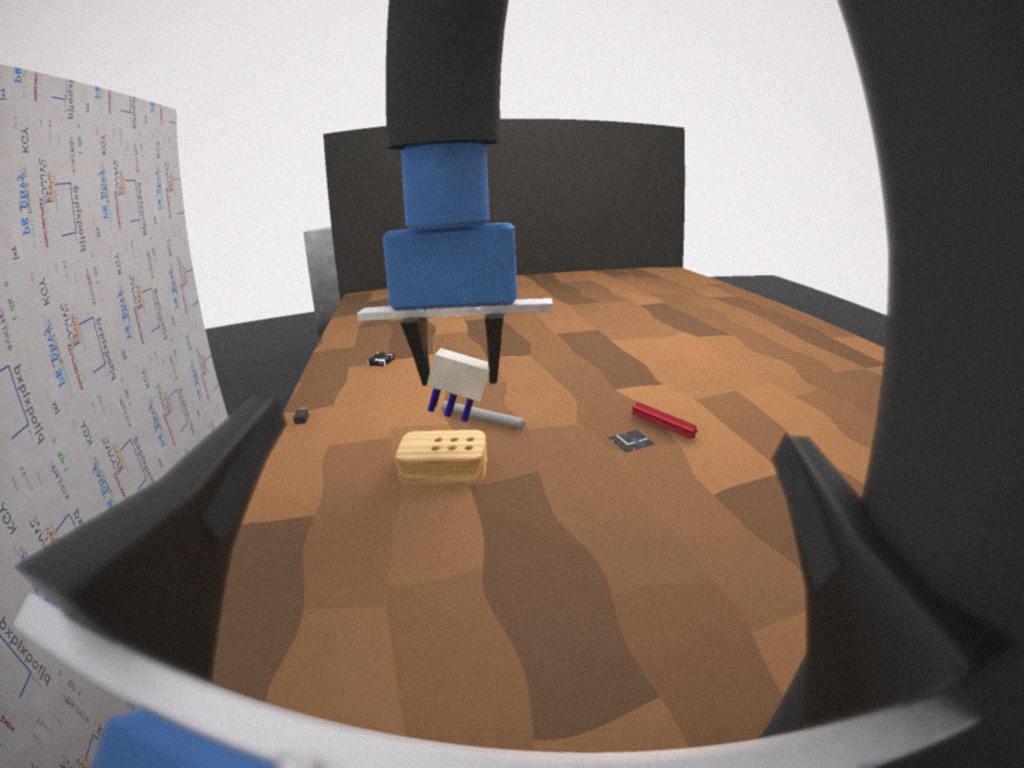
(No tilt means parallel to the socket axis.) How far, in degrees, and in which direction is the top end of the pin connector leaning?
21° to the right
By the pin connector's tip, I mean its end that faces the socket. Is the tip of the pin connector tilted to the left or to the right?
The tip is tilted to the left.
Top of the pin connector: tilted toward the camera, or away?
Away
